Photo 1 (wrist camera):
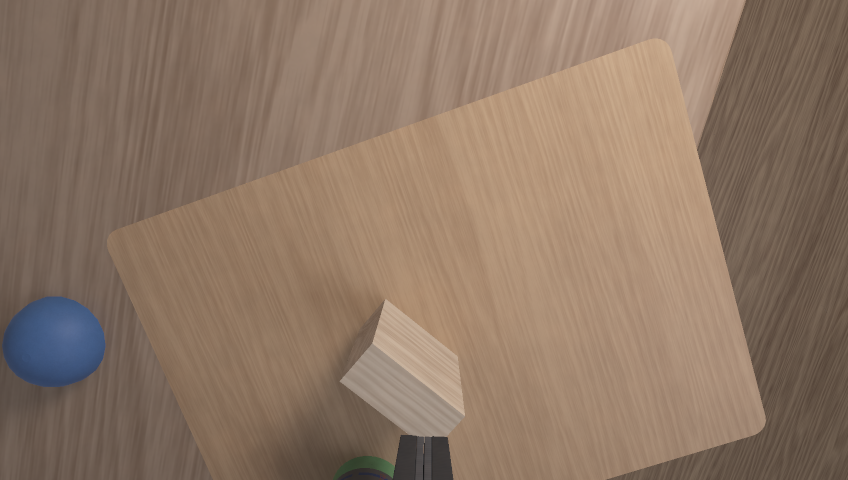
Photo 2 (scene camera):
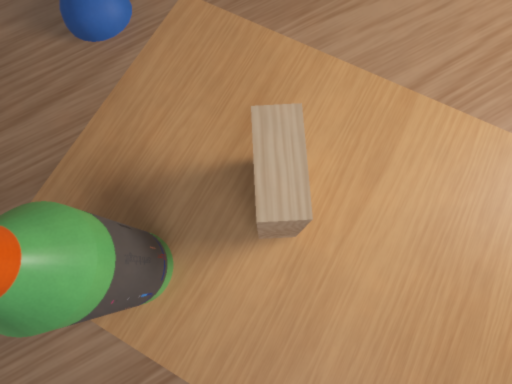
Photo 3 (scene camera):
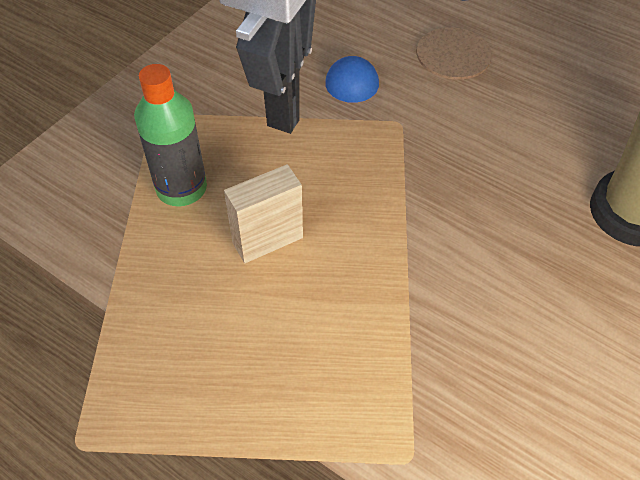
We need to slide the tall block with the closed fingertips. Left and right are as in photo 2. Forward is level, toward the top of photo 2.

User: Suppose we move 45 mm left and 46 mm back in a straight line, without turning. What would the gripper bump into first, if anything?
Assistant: Nothing
